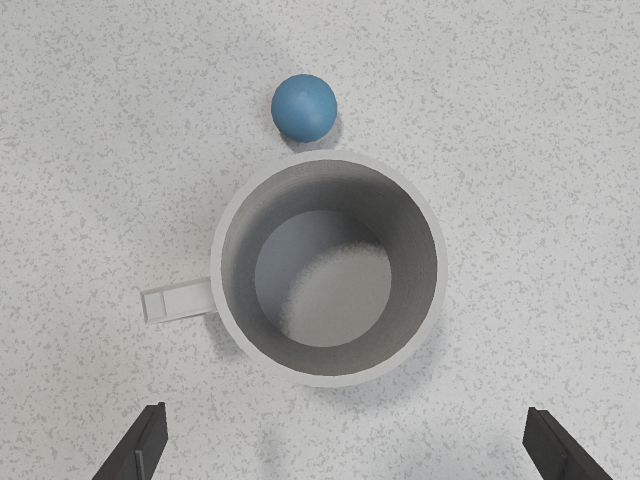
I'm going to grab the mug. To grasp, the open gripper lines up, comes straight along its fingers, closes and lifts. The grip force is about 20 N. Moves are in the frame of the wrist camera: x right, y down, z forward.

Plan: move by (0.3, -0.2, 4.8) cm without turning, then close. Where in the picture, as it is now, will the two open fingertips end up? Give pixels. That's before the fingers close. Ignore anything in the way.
(217, 366) and (478, 370)

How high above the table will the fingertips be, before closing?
6.5 cm

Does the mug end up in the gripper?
No

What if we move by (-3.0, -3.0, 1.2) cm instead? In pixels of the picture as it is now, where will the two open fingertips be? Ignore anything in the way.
(79, 305) and (407, 310)

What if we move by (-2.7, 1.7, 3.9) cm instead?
(128, 424) and (402, 428)
